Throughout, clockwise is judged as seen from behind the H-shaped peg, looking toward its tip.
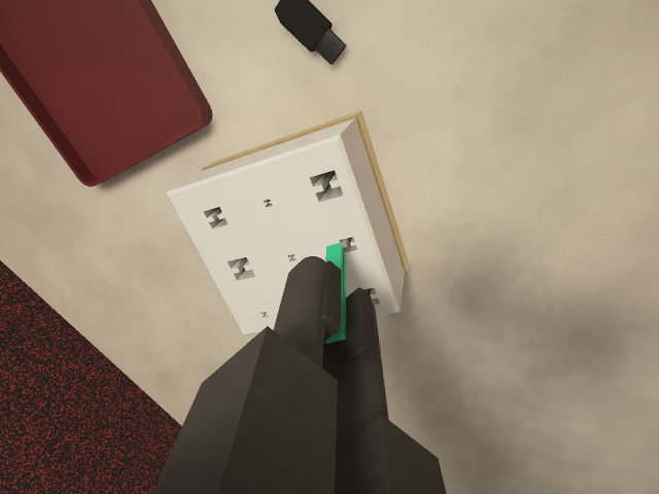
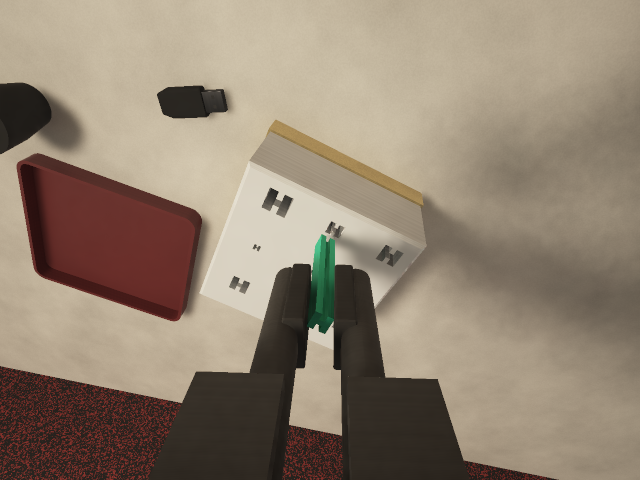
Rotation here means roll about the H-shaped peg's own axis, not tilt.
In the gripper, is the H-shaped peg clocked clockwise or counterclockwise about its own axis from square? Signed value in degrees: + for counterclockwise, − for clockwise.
-26

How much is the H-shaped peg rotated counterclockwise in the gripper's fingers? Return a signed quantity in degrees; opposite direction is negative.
-26
